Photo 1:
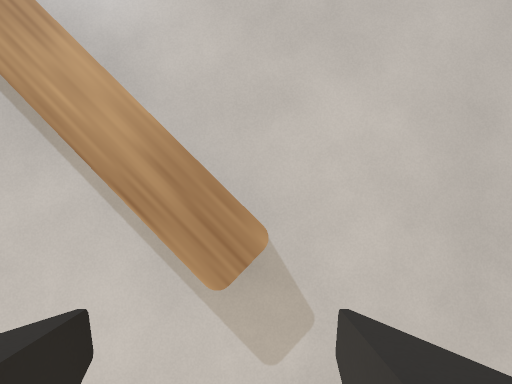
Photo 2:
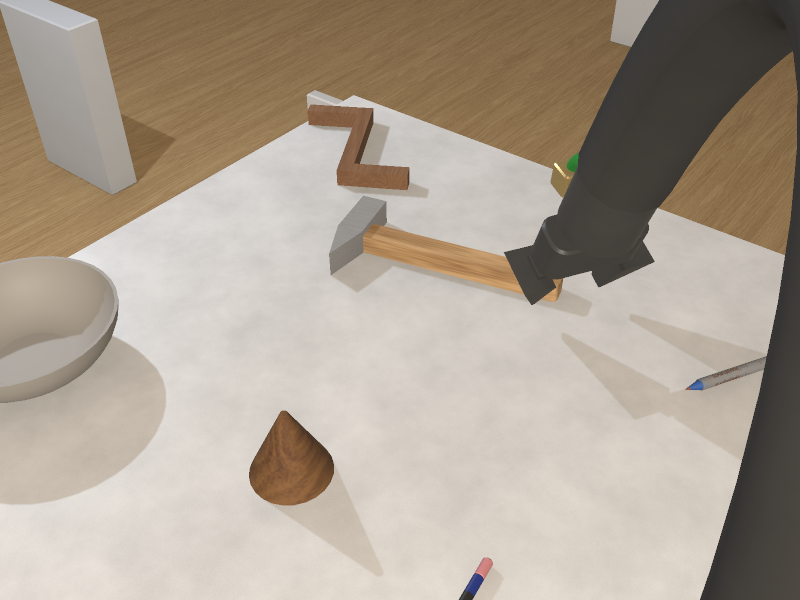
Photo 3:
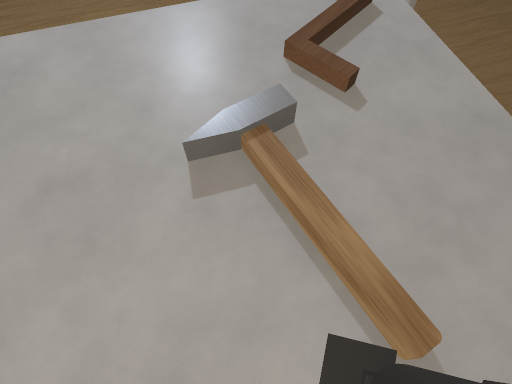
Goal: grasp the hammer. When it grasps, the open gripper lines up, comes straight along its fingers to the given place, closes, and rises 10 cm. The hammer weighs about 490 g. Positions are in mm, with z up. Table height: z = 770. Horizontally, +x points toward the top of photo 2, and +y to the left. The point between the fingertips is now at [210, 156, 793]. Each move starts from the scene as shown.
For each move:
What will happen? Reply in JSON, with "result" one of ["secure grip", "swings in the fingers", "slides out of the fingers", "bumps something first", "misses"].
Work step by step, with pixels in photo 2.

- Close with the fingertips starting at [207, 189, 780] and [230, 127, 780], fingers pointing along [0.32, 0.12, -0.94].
Open fingertips: [526, 302] and [589, 286]
Their height above the table: 10 mm
Way in: clear.
The fingers overlap it by 9 mm from their tips.
They meet a corner or a slope.
That's too steep for friction to hold.
Answer: {"result": "slides out of the fingers"}

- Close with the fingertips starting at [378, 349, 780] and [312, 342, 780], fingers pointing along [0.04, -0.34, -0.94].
Open fingertips: [357, 198] and [361, 234]
Their height above the table: 10 mm
Way in: a finger hits the hammer at [348, 222].
Answer: {"result": "bumps something first"}
